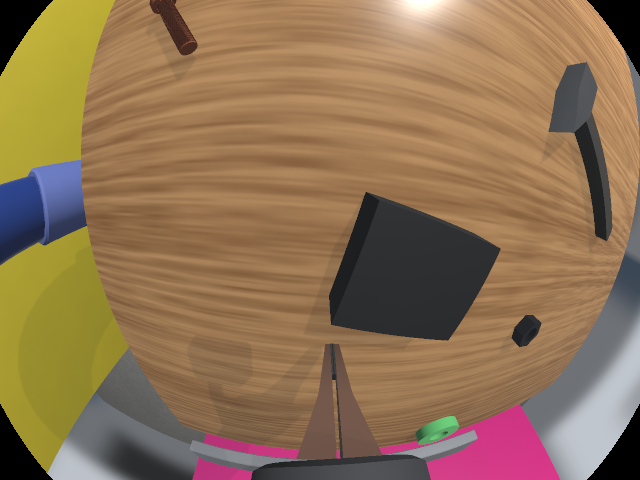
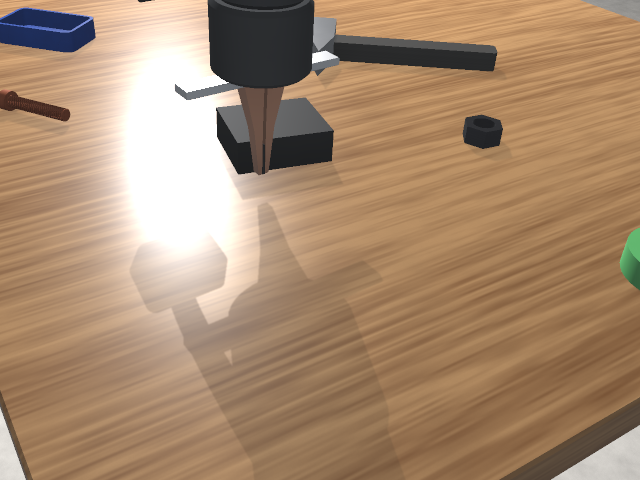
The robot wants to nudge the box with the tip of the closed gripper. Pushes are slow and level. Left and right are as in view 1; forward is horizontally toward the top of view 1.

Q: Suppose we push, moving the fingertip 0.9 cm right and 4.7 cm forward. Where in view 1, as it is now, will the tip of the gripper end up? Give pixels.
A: (350, 287)

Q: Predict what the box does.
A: It slides, and turns clockwise by about 20° (seen from above).

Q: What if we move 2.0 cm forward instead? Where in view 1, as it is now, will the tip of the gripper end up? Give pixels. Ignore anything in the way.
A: (332, 324)
